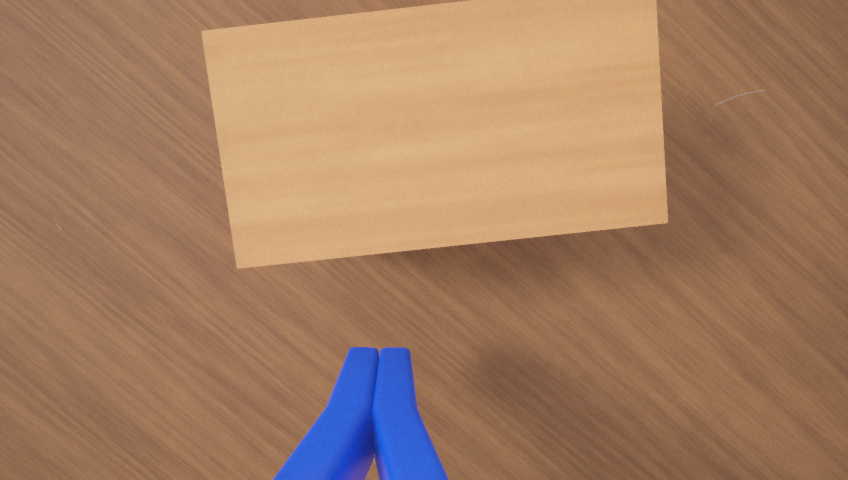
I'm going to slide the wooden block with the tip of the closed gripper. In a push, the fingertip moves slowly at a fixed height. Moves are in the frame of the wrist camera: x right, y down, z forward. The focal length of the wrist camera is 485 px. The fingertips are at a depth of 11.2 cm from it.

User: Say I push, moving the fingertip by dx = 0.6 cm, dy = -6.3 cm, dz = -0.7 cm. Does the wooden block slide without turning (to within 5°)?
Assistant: No.

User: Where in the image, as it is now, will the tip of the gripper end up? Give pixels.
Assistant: (404, 94)

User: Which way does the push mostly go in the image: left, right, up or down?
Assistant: up

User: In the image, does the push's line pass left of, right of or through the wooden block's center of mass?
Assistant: Left of it

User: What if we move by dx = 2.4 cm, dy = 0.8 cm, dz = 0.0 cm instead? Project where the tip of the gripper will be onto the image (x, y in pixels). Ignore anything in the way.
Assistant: (485, 409)
